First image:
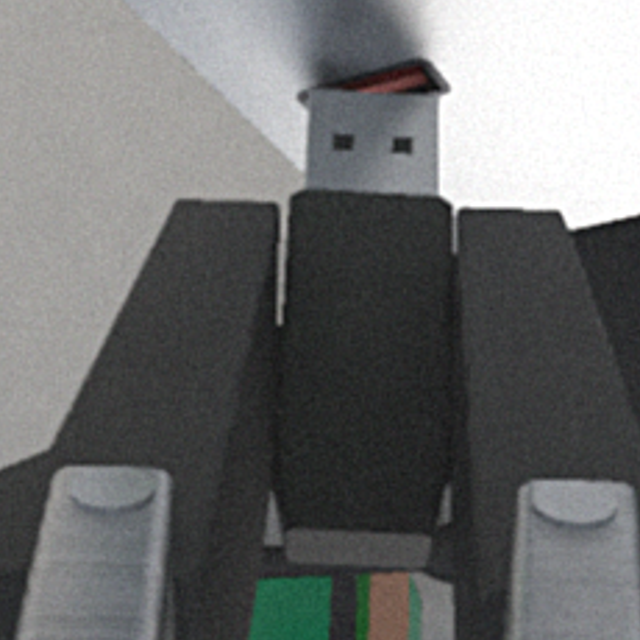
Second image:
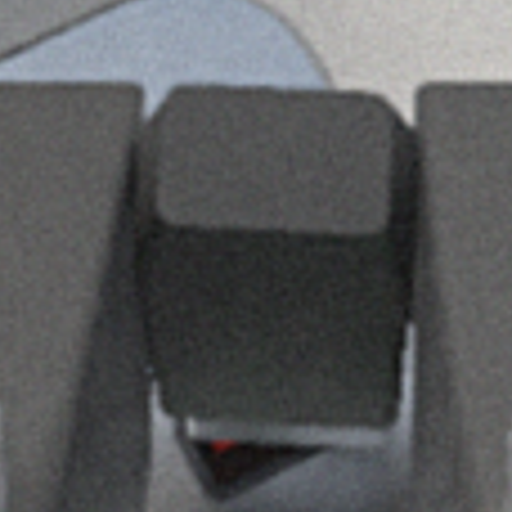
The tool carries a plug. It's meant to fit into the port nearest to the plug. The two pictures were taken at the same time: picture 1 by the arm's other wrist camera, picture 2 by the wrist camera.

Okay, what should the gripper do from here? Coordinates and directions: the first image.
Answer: Twist the plug 31 deg counterclockwise, as seen from its rear end. Then guide it straight in.
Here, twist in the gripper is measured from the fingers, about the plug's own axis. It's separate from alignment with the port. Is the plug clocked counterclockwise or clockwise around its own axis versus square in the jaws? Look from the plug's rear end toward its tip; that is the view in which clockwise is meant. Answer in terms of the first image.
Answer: Clockwise
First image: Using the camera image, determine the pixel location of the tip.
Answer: (373,104)
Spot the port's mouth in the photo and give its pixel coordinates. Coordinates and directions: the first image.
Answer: (373,92)
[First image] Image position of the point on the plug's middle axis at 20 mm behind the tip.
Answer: (366,298)
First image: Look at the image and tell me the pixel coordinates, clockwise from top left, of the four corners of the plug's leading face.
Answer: (308,87), (440,94), (436,121), (307,114)
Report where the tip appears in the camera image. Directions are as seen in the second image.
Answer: (285,409)
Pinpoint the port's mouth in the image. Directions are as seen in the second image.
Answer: (286,415)
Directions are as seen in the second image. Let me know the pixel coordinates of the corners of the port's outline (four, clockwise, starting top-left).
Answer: (183,427), (353,341), (388,403), (217,491)
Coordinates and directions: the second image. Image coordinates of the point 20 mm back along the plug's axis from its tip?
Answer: (281,305)
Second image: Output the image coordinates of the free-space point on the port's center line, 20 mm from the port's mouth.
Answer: (282,313)
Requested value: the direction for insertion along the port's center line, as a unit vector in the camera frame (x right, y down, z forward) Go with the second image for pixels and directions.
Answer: [0.00, 0.36, 0.93]
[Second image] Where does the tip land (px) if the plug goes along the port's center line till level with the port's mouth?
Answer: (286,415)
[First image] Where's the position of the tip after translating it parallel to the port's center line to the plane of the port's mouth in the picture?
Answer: (373,92)
